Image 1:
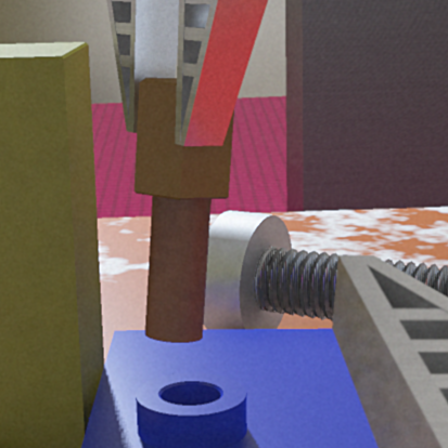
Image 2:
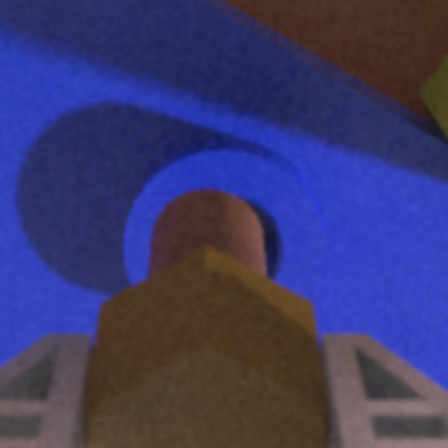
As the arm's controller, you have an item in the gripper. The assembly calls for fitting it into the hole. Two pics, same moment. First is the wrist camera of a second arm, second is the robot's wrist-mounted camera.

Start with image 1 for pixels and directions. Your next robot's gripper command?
Swing the item's rear end 5 deg to the left and 5 deg nearer to the camera, pivoting on its tip. Shift the item 3.3 mm to the right and 3.2 mm further from the camera. Then push it straight in.
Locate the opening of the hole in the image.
(190, 393)
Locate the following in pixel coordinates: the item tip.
(173, 335)
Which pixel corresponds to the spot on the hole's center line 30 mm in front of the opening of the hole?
(186, 261)
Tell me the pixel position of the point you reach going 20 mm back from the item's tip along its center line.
(179, 243)
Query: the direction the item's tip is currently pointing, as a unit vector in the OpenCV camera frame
[-0.04, 0.98, 0.19]
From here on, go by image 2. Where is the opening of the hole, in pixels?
(223, 249)
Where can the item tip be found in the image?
(206, 241)
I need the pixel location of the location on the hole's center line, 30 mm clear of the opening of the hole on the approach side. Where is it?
(215, 318)
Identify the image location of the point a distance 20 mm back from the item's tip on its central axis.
(206, 311)
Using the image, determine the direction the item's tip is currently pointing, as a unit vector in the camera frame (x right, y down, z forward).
[0.00, -0.39, 0.92]
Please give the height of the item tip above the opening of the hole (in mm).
14.6
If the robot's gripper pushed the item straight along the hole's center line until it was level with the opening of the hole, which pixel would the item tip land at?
(211, 213)
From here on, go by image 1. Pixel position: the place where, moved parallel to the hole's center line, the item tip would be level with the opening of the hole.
(175, 399)
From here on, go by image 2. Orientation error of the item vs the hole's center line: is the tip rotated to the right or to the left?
left
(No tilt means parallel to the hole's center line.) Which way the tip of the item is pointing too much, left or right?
It points too much to the left.
